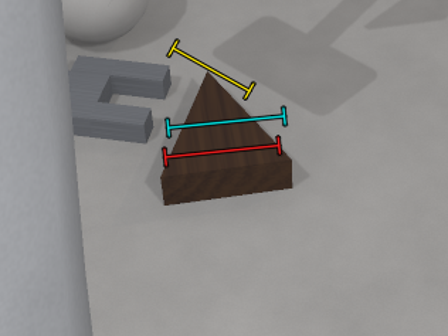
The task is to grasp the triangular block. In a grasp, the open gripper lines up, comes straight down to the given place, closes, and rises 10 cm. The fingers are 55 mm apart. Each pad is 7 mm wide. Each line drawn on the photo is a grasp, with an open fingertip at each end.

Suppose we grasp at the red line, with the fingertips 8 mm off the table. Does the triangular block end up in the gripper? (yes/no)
yes
